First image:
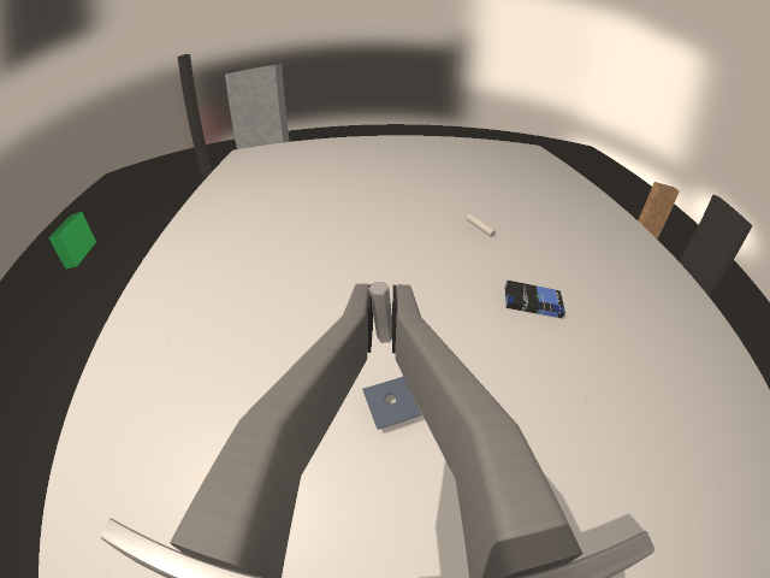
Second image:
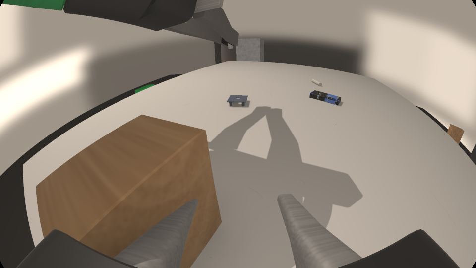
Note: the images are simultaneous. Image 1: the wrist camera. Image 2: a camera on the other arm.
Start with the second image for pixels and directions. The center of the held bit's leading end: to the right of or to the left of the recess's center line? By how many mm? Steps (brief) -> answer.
Tip at [230, 48], recess at [238, 97]
Gap along the axis ≈ 86.8 mm
Pushed straight in, it lands at [232, 99]
Its miss has a component of 5.5 px to the left
Scale that way ≈ 0.57 px/mm
Offset = 5.5 / 0.57 = 9.6 mm
Answer: 9.6 mm left

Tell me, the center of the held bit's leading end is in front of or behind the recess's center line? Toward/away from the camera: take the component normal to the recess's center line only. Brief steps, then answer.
The second image: tip at [230, 48], recess at [238, 97]
The first image: tip at [385, 337], recess at [390, 398]
Let g be the gap along the axis, d the offset away from the second image's camera, and s the offset to the right in the second image
s ≈ -9.7 mm
In the second image it looks 80.1 mm out along the axis: 0.95 g + 0.32 d + 0.01 s = 80.1
In the first image it looks 28.3 mm out along the axis: 0.44 g + 0.75 d + 0.49 s = 28.3
Solving: g = 86.7 mm, d = -6.8 mm
Answer: In front

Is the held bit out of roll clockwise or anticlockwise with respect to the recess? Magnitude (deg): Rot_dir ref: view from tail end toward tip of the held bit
Can't tell exactly from this view: somewhere between 44° clockwise and 16° clockwise. A closer look or another angle would help.
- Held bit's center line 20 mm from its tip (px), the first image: [381, 309]
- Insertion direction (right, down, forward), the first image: [-0.01, 0.73, 0.69]
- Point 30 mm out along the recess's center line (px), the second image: [237, 81]
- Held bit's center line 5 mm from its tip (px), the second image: [230, 45]
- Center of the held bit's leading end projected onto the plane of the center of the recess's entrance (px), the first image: [383, 411]

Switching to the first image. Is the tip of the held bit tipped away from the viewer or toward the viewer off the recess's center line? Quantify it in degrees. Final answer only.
2° away
